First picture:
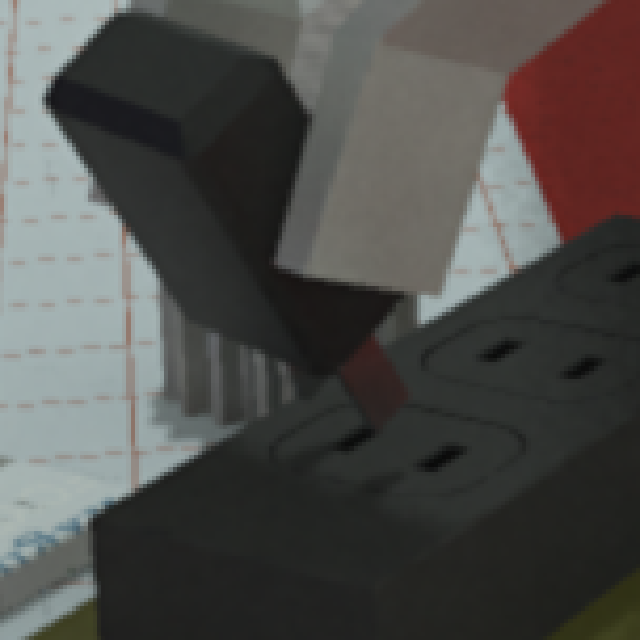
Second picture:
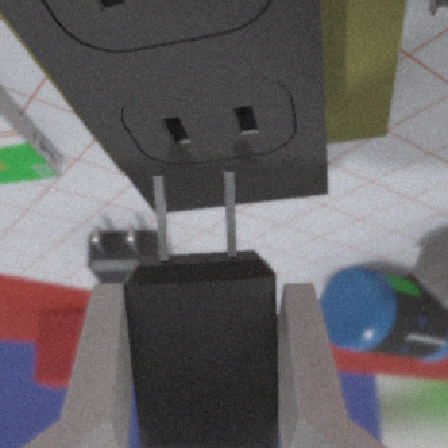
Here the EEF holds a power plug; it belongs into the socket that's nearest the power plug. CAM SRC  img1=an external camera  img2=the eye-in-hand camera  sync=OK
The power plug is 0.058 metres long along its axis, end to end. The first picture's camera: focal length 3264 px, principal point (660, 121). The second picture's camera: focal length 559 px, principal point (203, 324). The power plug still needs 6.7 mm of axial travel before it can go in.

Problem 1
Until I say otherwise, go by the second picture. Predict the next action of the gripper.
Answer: Swing the power plug's tail end 2° left and 31° towards the camera, pivoting on its tip. Turn it 13° counterclockwise, as seen from its tail end. Shift the power plug 0.0032 m right and 0.0036 m towards the camera. Then push it straight in.
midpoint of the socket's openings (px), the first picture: (398, 447)
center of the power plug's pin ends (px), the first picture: (356, 398)
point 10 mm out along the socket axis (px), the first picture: (394, 372)
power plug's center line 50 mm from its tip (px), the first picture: (180, 116)
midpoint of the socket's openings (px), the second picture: (210, 126)
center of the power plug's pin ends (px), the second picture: (193, 171)
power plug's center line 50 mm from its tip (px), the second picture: (208, 421)
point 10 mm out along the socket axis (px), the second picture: (211, 177)
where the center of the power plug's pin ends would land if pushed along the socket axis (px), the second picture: (193, 137)
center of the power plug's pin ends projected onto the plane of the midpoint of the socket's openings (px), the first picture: (359, 449)
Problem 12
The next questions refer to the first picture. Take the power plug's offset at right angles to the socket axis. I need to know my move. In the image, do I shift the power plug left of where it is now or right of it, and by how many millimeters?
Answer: Right of it, 4.8 mm
